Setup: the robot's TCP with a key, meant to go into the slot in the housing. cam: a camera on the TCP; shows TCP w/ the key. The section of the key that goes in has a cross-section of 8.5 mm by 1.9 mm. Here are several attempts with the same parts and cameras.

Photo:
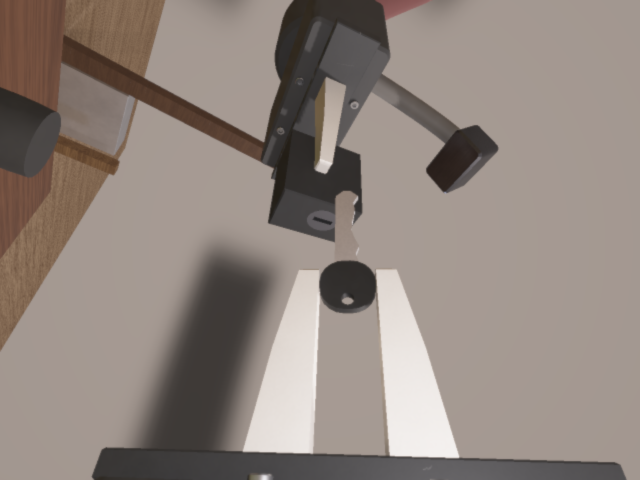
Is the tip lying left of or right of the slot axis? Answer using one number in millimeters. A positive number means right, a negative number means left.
10.0

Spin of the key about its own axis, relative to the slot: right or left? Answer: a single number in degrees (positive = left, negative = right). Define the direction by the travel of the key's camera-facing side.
26.6
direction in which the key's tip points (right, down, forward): [0.03, -0.79, 0.62]

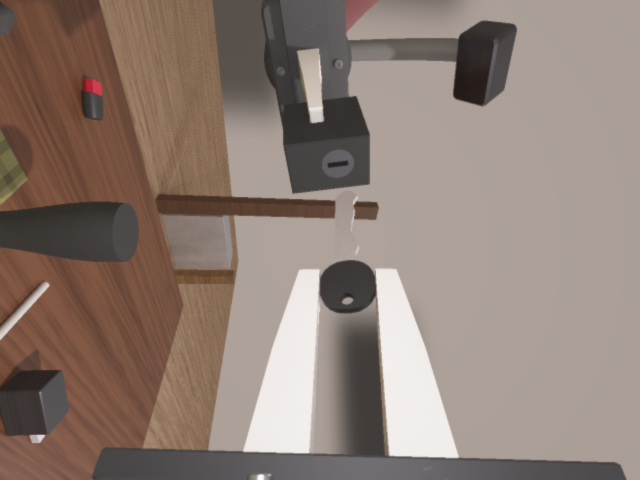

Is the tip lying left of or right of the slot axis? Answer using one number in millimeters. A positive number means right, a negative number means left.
1.3

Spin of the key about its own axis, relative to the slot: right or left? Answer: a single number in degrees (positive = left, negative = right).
6.5
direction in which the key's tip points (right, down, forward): [0.03, -0.79, 0.62]

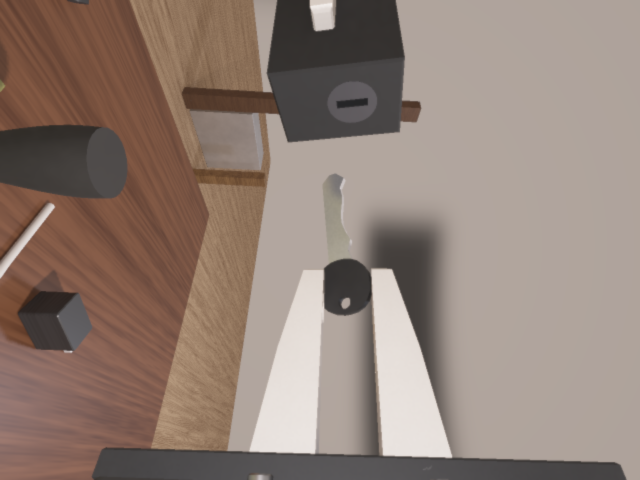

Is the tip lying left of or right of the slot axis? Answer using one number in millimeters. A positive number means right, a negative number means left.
-6.6

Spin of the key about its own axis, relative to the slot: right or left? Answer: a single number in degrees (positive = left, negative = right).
16.4
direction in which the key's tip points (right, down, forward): [-0.07, -0.92, 0.40]

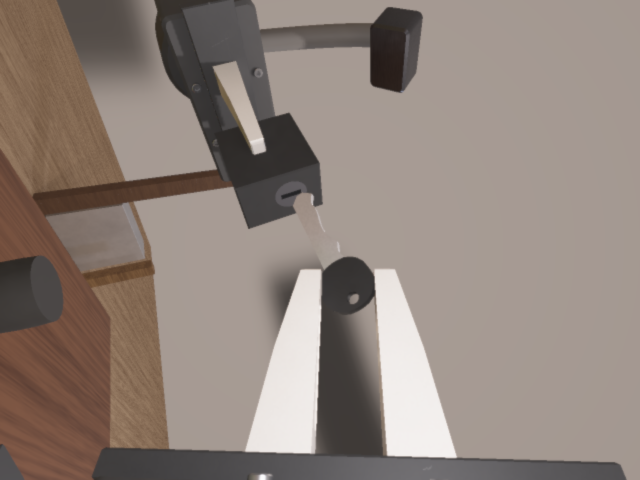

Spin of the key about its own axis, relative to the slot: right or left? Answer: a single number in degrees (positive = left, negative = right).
22.7
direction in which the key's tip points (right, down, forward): [-0.38, -0.75, 0.55]

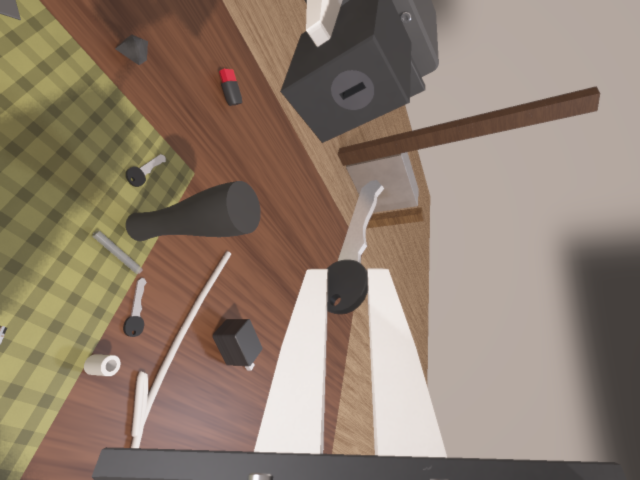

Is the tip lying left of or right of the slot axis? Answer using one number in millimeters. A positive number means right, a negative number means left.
11.8

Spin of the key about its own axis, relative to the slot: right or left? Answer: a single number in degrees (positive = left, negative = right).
-2.5
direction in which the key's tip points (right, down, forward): [0.30, -0.86, 0.42]

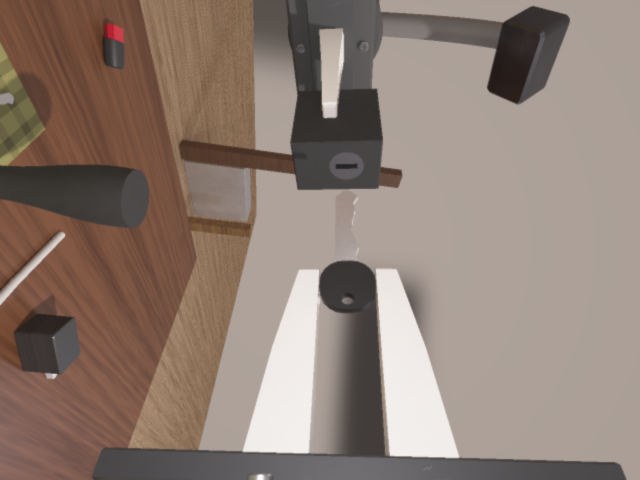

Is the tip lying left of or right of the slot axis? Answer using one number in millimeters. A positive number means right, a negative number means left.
0.0

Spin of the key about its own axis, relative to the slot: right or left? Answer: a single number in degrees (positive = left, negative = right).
0.0
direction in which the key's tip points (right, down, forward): [0.03, -0.79, 0.62]

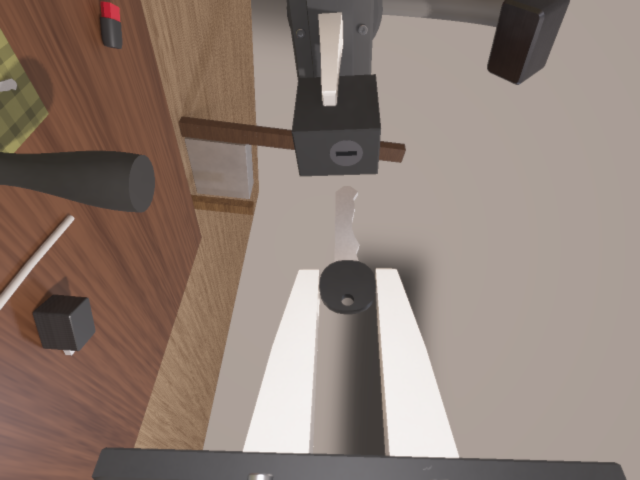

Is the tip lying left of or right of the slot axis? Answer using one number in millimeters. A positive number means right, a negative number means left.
0.1

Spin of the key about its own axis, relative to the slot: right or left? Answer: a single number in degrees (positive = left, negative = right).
-0.8
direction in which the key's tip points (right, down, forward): [0.03, -0.83, 0.56]

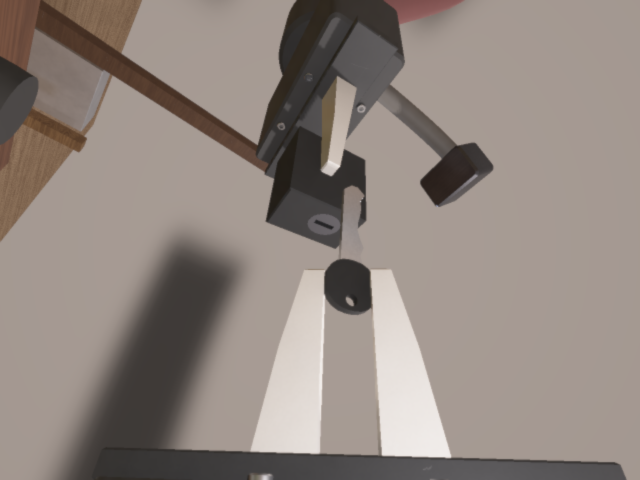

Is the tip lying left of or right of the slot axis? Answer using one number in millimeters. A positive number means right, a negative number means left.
11.7

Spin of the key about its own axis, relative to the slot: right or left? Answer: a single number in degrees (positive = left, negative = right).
7.6
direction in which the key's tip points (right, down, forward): [0.07, -0.82, 0.56]
